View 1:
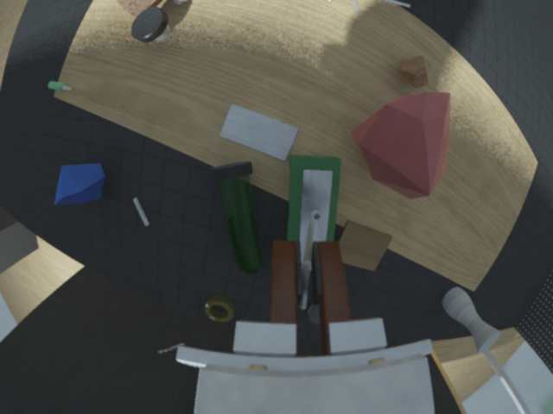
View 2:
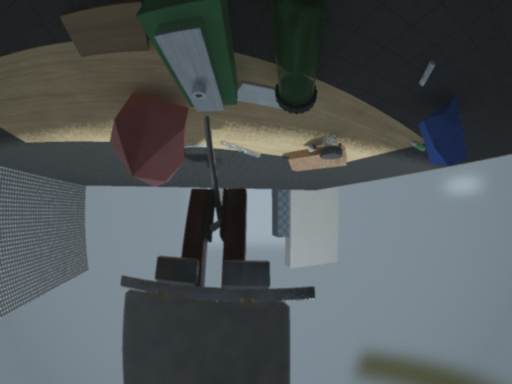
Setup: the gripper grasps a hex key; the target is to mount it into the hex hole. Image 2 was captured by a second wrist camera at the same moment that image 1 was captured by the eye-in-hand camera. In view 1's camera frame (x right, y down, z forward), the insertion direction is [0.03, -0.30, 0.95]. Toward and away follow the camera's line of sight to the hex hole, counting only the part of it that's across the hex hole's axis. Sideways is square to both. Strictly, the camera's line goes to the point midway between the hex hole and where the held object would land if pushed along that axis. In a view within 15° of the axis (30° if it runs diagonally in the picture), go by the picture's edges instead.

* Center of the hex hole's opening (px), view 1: (316, 216)
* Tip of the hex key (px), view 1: (312, 220)
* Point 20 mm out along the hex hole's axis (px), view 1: (321, 227)
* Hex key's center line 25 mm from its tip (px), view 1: (310, 234)
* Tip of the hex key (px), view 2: (206, 116)
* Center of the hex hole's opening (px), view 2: (198, 96)
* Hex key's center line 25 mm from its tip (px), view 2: (211, 157)
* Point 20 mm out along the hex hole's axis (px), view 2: (195, 125)
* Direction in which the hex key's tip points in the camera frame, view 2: [-0.16, -0.99, 0.03]
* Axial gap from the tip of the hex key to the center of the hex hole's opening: 14 mm
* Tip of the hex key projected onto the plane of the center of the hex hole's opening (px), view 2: (208, 96)
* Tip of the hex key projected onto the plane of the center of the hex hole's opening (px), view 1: (309, 213)
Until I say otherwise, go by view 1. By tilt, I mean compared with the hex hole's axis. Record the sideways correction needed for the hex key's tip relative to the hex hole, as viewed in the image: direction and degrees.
Left, 7°
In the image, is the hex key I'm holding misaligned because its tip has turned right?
Yes
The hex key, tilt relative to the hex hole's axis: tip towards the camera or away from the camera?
Away
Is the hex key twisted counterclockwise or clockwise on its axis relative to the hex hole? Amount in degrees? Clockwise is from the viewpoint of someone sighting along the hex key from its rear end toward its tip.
Unclear from this view: somewhere between 34° clockwise and 13° counterclockwise. I'd look again from closer, or from another side.
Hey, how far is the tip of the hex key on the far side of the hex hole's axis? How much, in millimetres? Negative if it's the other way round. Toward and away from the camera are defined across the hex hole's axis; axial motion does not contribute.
-4
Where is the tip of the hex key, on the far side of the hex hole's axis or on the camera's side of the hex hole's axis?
Camera's side
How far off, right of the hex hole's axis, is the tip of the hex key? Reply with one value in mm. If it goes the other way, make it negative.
-4
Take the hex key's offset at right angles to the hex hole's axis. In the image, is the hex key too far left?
Yes
